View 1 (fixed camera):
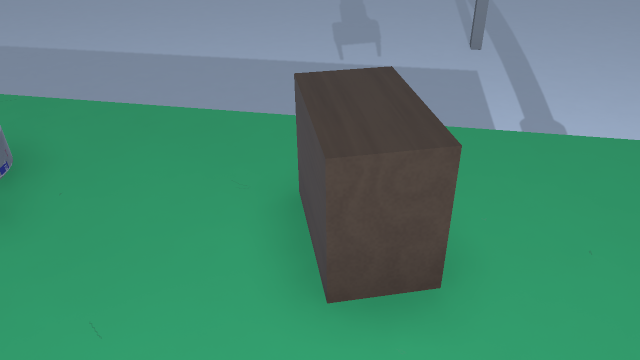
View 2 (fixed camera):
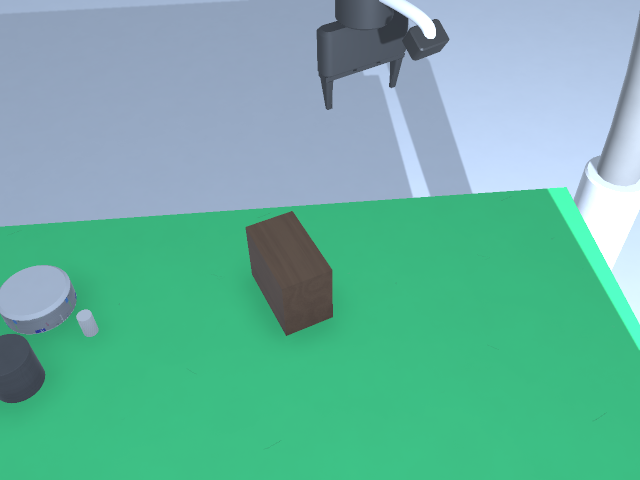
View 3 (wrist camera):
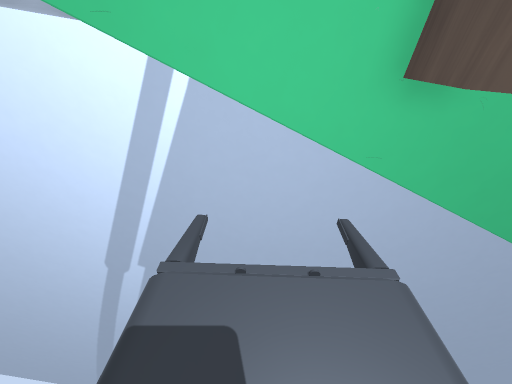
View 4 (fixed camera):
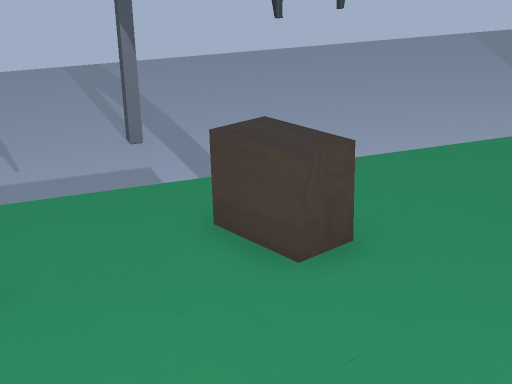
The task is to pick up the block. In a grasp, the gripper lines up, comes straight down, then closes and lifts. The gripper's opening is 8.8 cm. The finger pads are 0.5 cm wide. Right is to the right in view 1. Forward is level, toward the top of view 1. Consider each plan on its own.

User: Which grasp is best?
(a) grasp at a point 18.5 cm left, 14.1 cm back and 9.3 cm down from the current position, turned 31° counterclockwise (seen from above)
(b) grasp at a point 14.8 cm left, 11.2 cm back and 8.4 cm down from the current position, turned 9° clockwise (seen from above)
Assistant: (b)

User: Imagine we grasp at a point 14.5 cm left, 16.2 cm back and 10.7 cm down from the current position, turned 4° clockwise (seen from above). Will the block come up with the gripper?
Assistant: Yes.

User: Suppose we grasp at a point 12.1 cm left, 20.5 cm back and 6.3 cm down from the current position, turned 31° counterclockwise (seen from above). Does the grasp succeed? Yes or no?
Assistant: No

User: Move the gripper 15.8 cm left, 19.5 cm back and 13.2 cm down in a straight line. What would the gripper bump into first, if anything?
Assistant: The block

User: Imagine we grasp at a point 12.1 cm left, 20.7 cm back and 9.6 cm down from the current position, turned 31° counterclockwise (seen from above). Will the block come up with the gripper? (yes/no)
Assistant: no

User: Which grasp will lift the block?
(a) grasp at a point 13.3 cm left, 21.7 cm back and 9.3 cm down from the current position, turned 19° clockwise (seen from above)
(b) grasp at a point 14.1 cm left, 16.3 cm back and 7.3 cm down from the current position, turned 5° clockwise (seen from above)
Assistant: (b)

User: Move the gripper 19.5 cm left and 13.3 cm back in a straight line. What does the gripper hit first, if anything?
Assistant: Nothing

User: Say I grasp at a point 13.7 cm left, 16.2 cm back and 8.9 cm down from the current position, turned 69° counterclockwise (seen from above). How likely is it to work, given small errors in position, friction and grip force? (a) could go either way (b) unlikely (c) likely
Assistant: b

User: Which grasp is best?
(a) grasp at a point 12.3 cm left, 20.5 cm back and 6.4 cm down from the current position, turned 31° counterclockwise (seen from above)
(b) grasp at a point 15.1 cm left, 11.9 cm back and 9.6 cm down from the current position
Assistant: (b)

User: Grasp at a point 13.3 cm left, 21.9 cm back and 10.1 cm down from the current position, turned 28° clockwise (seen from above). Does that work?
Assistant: No.
